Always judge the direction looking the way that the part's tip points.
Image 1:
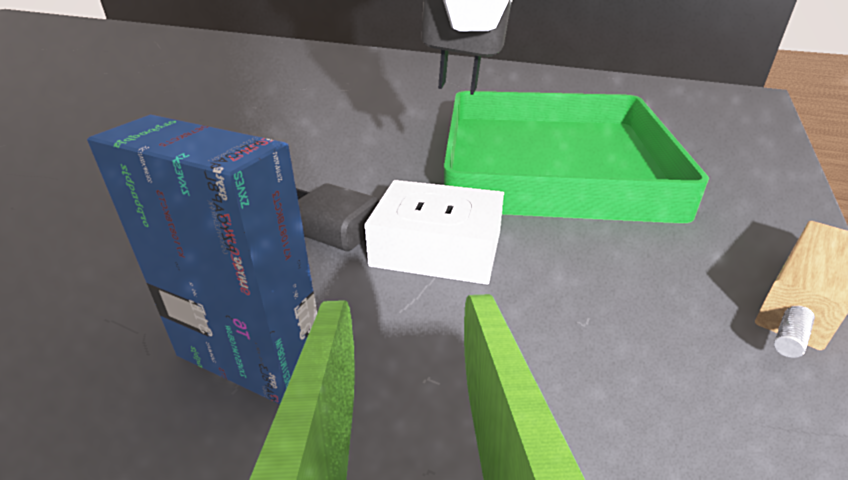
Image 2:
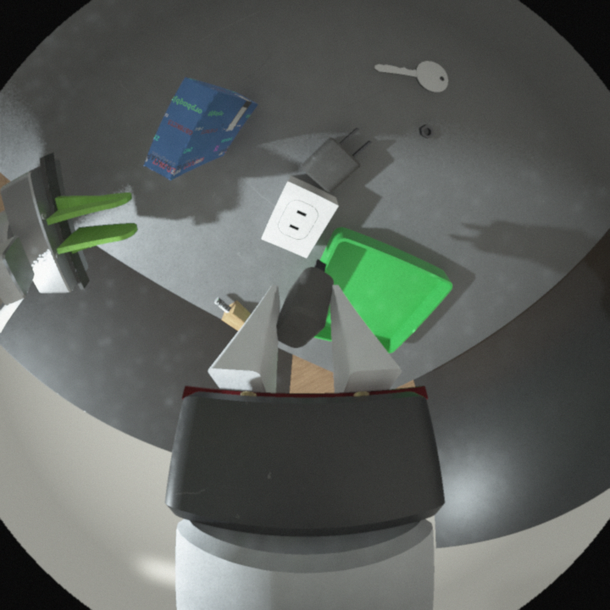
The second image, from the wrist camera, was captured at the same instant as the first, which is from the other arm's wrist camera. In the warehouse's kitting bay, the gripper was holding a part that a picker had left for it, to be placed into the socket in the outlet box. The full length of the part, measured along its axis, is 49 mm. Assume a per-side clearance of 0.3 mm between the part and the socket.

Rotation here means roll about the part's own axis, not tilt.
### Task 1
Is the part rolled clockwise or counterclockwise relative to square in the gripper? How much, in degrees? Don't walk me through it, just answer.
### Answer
29° clockwise

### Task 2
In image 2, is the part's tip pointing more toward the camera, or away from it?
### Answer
away

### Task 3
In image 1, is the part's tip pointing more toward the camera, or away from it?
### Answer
away
